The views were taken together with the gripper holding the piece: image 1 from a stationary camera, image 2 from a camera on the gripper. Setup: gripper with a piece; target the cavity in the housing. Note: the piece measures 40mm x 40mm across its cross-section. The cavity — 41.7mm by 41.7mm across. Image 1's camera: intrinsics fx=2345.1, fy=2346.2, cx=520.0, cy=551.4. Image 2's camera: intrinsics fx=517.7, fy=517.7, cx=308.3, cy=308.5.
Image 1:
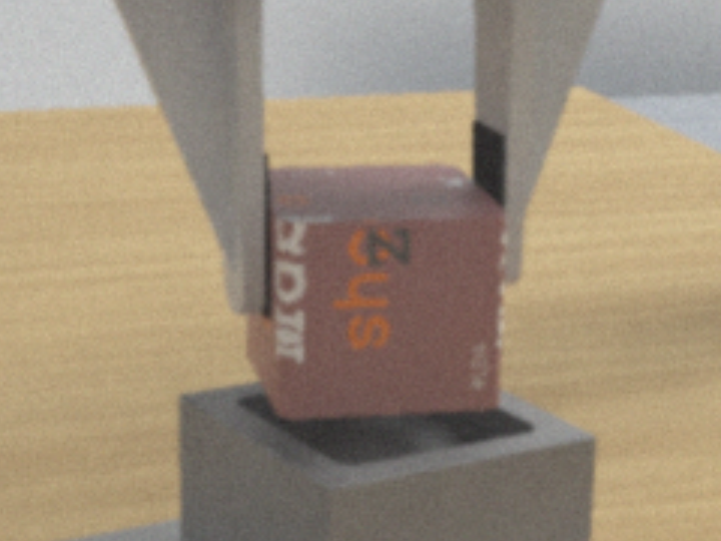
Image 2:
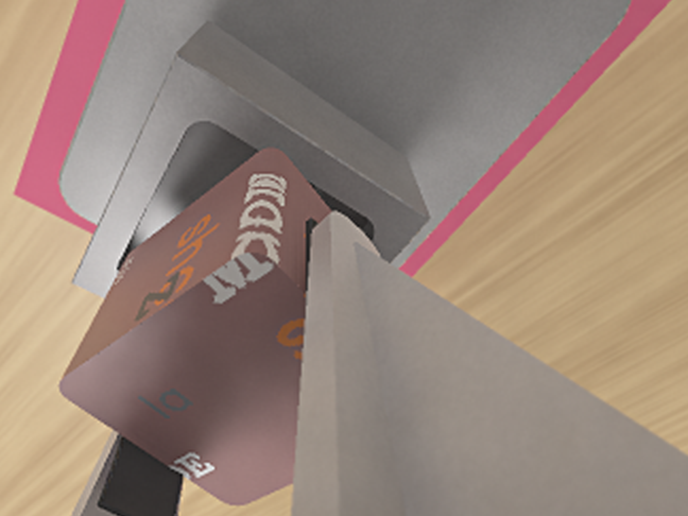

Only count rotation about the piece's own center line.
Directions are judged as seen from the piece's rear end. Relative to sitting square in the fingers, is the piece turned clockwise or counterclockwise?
Clockwise
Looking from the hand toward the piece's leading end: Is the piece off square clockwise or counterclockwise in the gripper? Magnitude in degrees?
Clockwise, 8 deg
